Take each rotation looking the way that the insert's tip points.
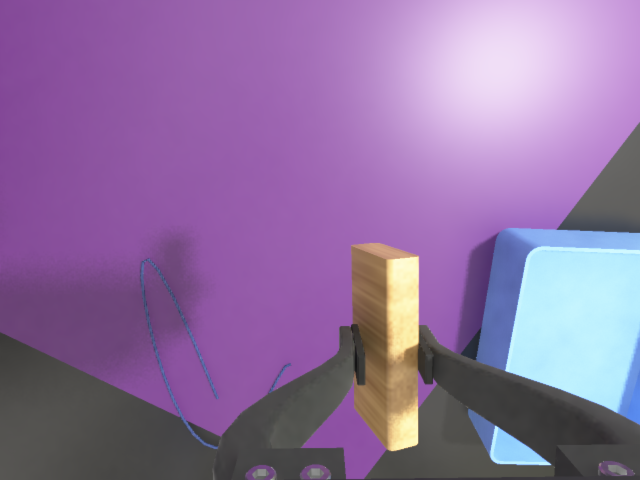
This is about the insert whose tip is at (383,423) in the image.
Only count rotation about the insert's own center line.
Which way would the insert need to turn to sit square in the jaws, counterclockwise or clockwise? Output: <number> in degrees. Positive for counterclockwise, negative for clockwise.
-19
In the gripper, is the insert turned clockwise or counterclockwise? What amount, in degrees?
Counterclockwise, 19 degrees
